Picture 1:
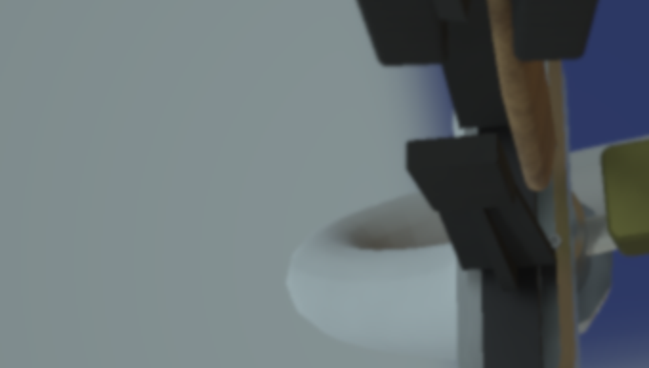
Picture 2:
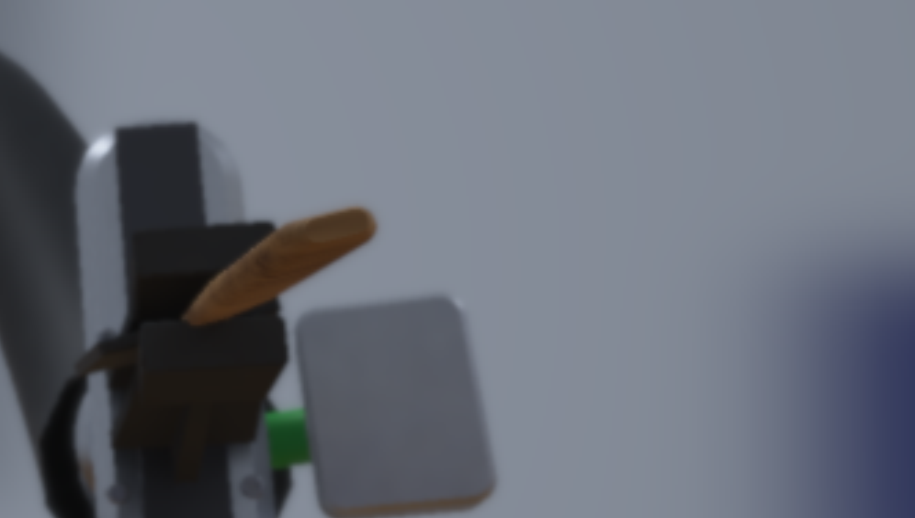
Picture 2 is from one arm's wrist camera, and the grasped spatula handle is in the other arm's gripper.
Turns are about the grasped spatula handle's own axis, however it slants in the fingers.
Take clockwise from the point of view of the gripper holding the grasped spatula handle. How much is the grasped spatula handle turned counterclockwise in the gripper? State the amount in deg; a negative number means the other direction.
-12

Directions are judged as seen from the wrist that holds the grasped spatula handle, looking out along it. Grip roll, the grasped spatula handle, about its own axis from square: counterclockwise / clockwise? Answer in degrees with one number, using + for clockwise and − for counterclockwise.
+12

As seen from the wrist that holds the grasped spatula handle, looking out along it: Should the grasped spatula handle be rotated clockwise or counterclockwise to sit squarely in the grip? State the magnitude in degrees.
12 degrees counterclockwise
